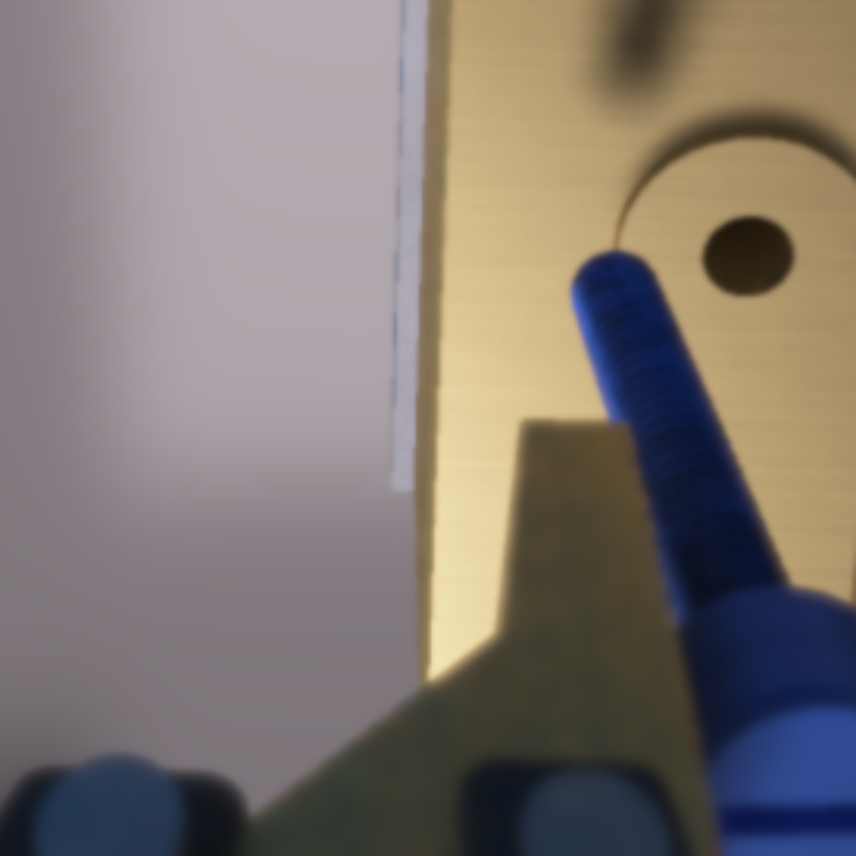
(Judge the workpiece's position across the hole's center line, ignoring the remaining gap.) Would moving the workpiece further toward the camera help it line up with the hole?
No

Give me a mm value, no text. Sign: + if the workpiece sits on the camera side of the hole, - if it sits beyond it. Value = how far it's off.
5.5

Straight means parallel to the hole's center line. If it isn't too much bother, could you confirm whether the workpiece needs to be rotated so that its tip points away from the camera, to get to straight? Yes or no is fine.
No

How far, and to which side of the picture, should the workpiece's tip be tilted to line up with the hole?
4° to the right

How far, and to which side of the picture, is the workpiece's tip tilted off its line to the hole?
4° to the left

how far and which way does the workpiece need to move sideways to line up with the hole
9.4 mm right

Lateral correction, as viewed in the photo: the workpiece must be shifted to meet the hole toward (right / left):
Right
